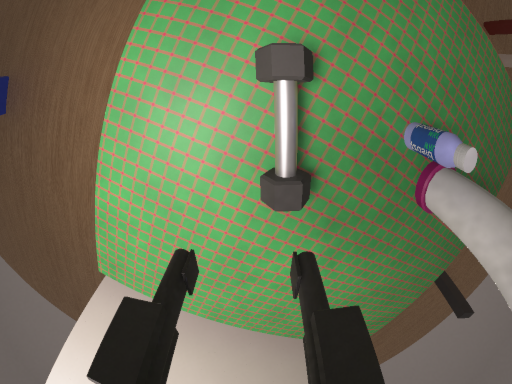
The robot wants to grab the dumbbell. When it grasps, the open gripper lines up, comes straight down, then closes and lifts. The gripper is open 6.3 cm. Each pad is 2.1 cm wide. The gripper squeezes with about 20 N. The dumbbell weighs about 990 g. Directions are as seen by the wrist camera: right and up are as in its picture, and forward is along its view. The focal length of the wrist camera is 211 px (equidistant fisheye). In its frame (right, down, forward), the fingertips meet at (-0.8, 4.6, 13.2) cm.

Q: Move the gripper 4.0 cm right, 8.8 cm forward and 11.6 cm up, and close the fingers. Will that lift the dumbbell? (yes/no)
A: yes

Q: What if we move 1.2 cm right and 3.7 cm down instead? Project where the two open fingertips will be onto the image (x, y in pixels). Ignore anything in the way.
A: (217, 308) and (305, 309)

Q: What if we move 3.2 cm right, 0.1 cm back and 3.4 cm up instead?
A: (243, 211) and (339, 211)

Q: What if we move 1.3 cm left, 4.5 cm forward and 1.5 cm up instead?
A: (196, 227) and (268, 228)

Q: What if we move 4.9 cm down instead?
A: (202, 320) and (287, 323)
